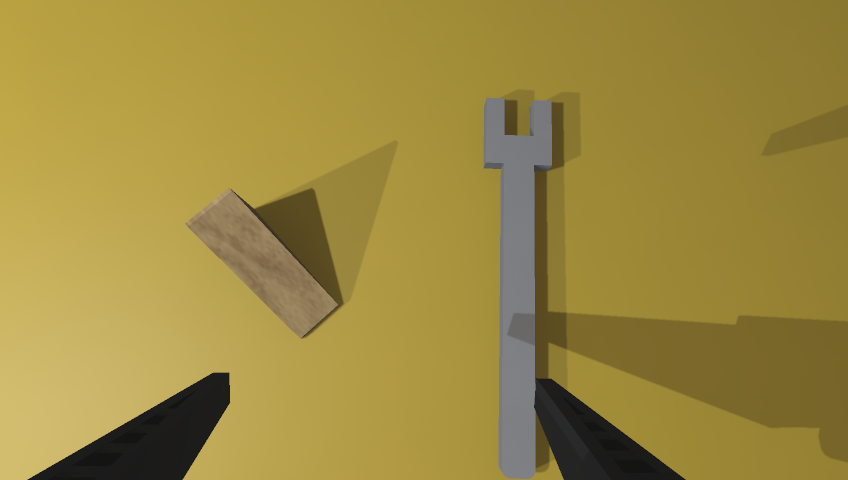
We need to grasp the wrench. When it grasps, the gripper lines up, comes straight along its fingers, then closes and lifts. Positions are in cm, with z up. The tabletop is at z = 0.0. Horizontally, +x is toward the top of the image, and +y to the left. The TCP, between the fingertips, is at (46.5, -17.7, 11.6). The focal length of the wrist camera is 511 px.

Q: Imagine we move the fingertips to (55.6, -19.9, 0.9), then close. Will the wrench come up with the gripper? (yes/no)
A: no

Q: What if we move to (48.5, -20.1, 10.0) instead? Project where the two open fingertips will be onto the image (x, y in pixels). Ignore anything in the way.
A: (330, 315) and (594, 321)

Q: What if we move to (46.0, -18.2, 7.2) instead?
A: (285, 390) and (519, 394)

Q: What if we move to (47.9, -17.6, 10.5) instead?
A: (241, 337) and (520, 342)

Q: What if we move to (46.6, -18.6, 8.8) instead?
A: (285, 376) and (540, 381)

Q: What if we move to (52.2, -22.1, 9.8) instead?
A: (395, 205) and (645, 213)

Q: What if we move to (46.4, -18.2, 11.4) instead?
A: (247, 391) and (549, 396)
